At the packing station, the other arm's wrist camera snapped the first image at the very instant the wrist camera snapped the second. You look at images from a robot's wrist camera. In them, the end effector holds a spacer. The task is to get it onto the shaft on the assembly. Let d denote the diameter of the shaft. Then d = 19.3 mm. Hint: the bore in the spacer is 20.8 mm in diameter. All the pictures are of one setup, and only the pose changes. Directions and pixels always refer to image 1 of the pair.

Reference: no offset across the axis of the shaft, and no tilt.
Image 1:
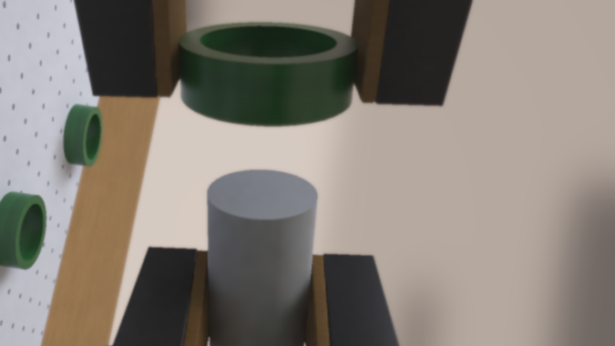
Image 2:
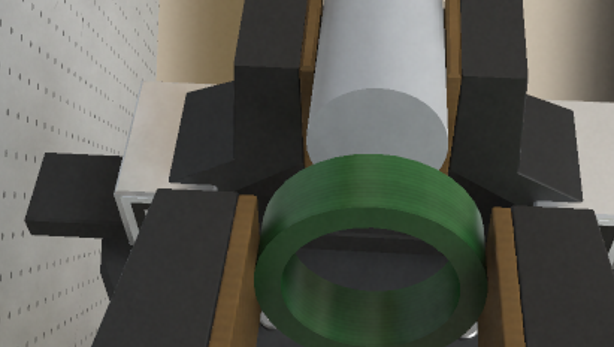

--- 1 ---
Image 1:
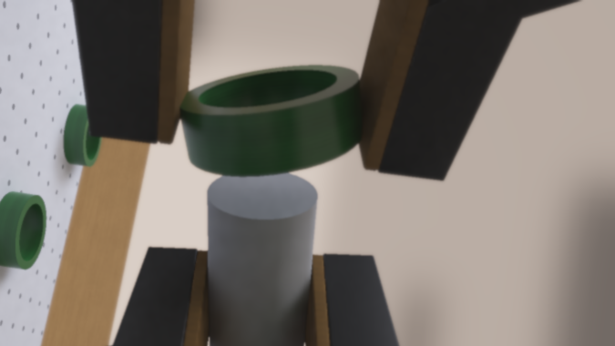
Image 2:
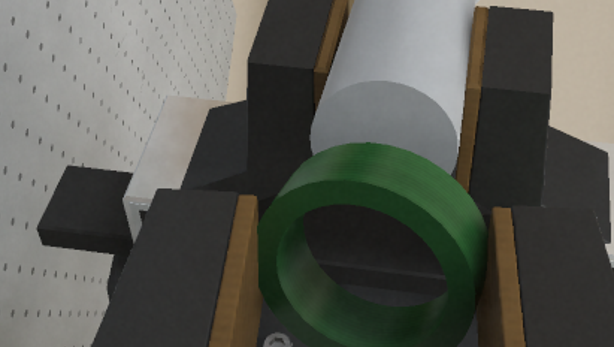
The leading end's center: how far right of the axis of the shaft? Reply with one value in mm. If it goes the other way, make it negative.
2
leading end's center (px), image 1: (274, 144)
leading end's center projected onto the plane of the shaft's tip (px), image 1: (271, 208)
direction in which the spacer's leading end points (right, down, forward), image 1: [0.15, 0.89, 0.43]

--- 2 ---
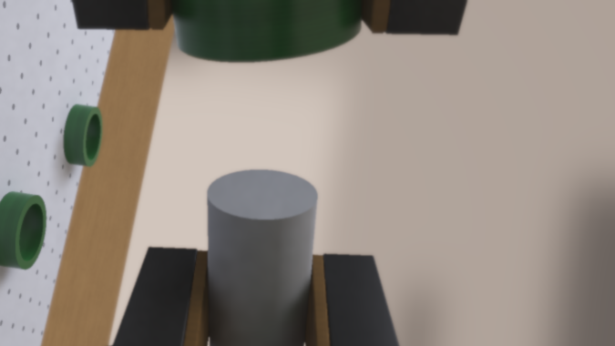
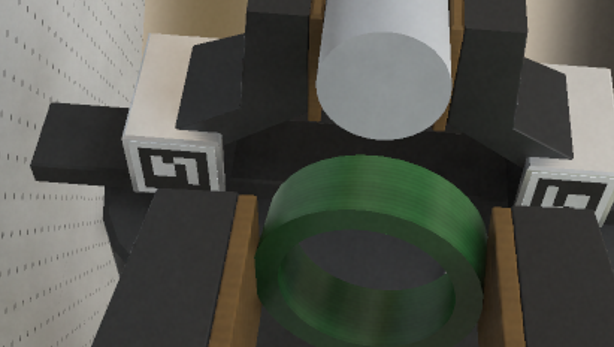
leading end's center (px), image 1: (268, 35)
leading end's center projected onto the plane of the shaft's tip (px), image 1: (262, 197)
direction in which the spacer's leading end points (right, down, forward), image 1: [0.10, 0.84, 0.53]

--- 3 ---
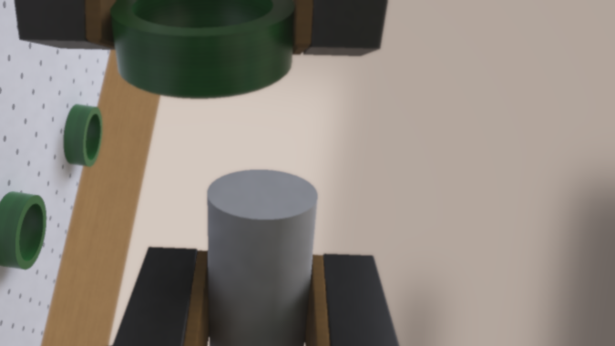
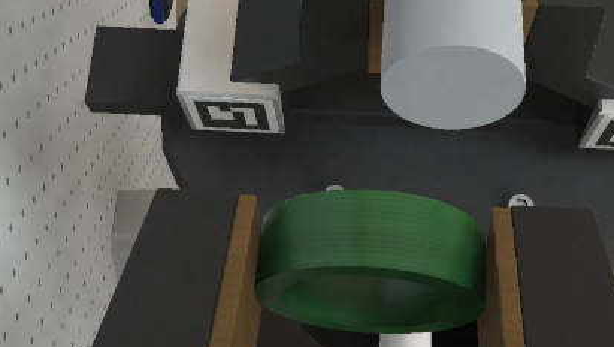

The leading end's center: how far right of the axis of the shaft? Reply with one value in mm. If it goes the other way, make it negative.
-10
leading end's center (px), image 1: (205, 63)
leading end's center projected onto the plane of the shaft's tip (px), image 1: (207, 189)
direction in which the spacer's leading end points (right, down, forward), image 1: [0.01, 0.80, 0.60]

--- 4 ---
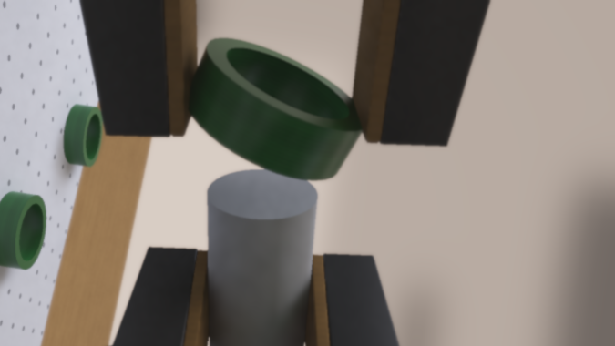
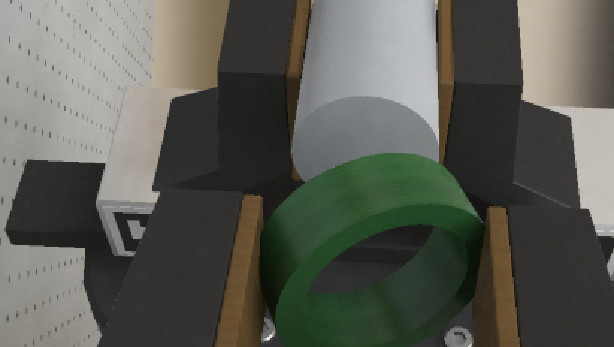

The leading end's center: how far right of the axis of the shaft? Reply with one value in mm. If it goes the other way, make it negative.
0
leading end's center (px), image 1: (263, 131)
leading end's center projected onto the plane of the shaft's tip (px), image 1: (261, 198)
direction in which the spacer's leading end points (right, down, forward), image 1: [-0.41, 0.76, 0.51]
